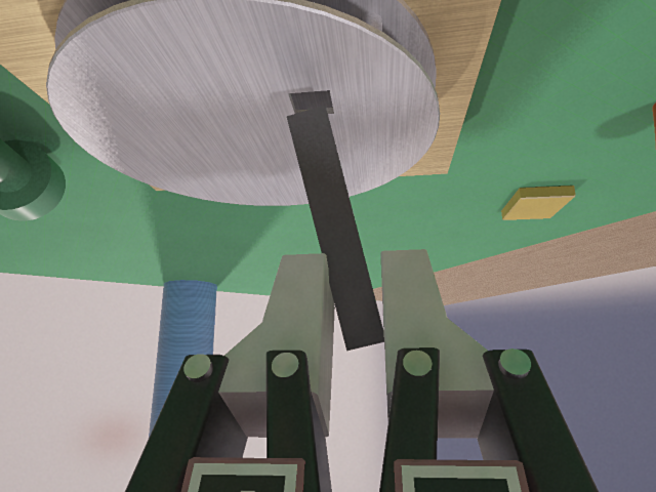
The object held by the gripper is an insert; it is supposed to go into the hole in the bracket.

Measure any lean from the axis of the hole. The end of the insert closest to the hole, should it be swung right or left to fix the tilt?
It should be swung right.
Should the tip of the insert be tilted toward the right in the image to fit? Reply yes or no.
yes
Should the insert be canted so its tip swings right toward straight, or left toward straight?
Right
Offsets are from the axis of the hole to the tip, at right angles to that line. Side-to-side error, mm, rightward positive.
-0.9 mm
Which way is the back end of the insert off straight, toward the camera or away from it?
Away from the camera, by 15°.
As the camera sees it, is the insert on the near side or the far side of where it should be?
the near side
